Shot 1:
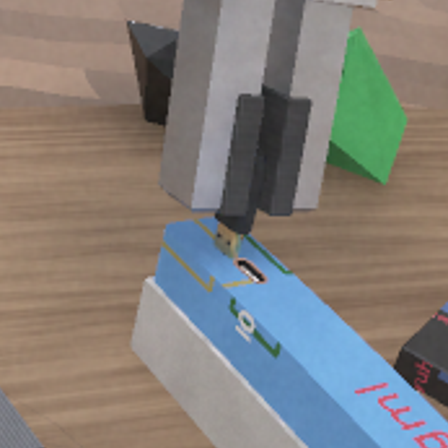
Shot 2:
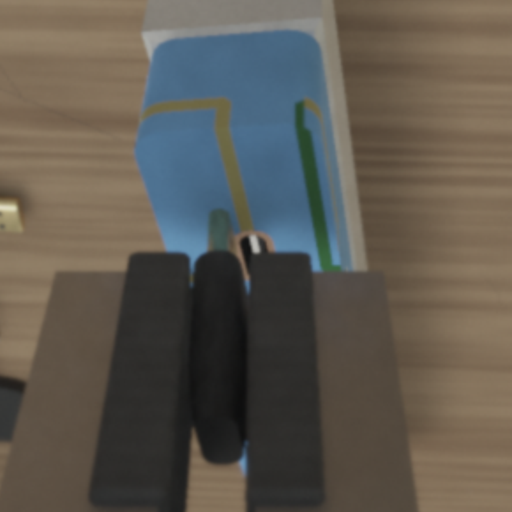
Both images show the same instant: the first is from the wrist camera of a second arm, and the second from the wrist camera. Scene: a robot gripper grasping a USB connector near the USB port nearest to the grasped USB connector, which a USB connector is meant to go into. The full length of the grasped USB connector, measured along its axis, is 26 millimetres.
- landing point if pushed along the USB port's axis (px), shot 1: [223, 256]
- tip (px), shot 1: [225, 251]
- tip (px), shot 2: [223, 231]
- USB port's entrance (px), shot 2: [256, 257]
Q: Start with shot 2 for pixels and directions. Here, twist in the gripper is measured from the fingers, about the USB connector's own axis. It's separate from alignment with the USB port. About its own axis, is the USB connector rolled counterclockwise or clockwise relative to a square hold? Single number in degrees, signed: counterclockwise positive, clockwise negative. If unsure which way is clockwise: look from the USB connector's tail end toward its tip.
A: 7
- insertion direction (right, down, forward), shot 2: [0.04, -0.66, 0.75]
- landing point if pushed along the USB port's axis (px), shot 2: [223, 223]
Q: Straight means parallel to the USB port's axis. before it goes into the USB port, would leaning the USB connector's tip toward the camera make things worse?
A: no
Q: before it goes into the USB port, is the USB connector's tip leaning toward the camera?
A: no
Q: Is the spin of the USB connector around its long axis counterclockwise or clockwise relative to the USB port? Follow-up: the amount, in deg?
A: clockwise, 1°
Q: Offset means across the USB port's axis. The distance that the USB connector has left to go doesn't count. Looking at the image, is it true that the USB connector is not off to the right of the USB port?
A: Yes
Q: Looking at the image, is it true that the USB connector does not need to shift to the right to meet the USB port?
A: No
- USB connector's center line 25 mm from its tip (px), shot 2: [219, 433]
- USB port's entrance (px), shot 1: [250, 270]
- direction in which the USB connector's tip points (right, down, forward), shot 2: [-0.02, -0.59, 0.81]
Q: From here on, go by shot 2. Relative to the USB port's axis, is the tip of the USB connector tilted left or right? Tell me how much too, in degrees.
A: left, 3°
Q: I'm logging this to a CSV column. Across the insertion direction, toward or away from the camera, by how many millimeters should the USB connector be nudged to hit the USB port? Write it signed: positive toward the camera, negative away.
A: -6
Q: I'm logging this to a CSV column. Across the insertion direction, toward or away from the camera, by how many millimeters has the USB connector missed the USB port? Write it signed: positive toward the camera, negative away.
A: 6
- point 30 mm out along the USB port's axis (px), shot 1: [282, 154]
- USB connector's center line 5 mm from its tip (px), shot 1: [230, 232]
